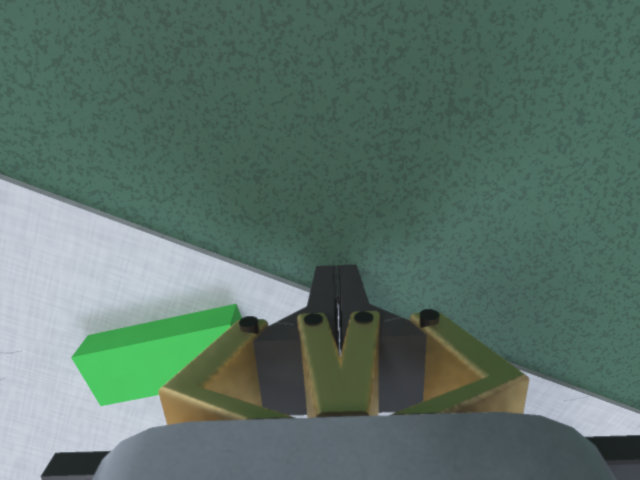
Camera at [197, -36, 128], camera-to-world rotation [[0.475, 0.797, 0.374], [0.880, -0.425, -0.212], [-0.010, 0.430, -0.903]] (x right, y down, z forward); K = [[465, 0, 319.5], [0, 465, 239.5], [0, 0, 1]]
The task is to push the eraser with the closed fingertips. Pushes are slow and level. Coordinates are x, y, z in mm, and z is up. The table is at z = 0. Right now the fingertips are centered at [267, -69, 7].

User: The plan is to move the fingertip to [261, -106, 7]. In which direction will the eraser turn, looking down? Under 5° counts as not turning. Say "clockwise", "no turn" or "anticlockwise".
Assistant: no turn

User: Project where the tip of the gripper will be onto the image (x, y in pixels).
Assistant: [225, 330]
